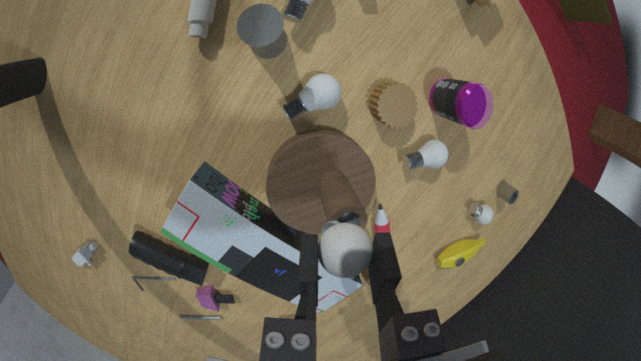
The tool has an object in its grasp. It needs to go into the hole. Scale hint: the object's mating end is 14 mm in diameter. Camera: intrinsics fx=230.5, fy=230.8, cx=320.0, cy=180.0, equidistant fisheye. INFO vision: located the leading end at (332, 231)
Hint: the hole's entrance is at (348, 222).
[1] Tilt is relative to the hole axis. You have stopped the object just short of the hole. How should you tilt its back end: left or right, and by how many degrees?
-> Left, 7°

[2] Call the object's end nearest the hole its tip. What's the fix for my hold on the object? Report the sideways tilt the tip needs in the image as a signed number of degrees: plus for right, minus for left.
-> 7°

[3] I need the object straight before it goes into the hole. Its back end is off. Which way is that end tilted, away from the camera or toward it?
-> Toward the camera.

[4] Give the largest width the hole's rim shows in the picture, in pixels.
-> 26

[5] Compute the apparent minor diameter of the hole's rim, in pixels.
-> 20

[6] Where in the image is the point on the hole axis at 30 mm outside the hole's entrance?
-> (363, 258)

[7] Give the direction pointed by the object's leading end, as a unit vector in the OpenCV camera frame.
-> [-0.13, -0.08, 0.99]

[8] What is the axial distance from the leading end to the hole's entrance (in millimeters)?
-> 2.5

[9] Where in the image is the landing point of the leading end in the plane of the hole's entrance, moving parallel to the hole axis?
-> (332, 228)
